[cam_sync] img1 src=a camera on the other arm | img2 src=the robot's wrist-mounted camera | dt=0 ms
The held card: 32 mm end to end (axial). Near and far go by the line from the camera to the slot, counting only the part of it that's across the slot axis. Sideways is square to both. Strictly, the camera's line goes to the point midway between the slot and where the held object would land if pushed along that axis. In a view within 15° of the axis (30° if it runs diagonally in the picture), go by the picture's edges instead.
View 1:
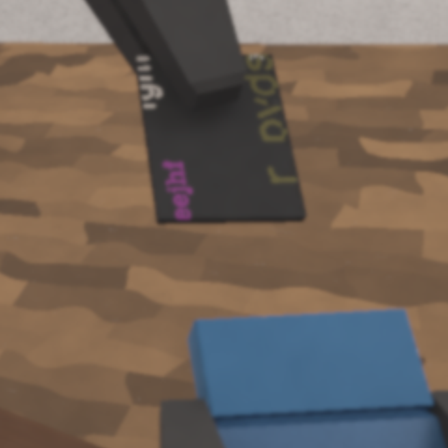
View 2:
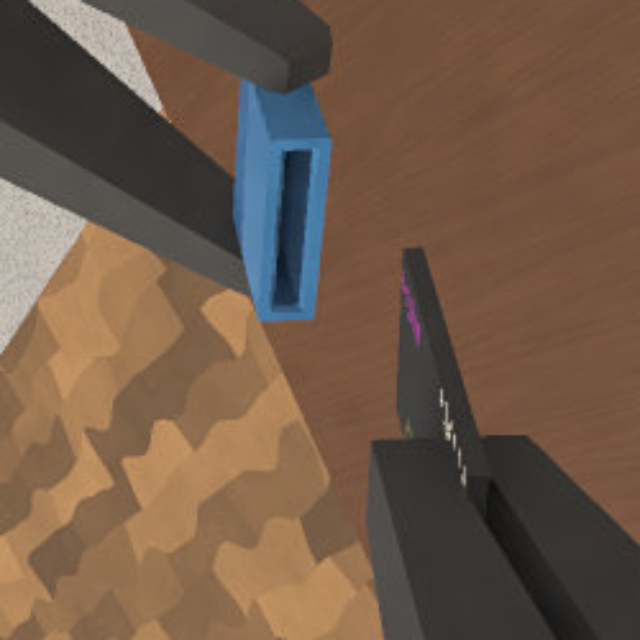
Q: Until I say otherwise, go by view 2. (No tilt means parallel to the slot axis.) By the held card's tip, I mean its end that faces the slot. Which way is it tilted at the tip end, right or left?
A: right
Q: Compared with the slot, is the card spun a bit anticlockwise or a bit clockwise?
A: anticlockwise
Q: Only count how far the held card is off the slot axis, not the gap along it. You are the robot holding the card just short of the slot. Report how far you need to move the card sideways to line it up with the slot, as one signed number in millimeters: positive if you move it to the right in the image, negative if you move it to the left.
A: -9 mm
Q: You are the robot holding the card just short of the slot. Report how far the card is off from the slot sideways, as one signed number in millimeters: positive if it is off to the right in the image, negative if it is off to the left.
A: +9 mm
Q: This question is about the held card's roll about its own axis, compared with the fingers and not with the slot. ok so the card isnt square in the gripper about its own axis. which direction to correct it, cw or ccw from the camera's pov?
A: cw
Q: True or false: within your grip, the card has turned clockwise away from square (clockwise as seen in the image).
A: False
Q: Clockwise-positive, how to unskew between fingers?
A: +4°
